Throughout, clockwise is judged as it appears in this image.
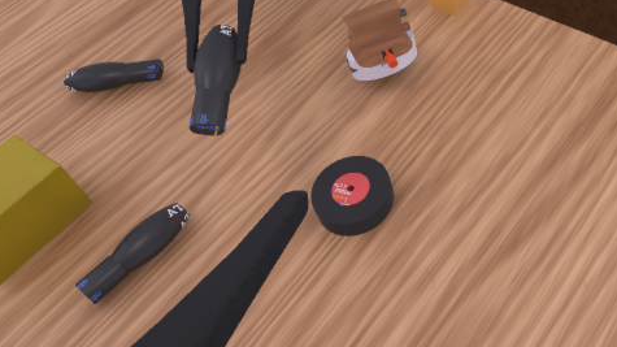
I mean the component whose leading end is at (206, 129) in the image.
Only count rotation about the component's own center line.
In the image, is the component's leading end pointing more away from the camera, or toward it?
toward

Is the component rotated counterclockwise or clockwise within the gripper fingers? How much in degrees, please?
clockwise, 24°
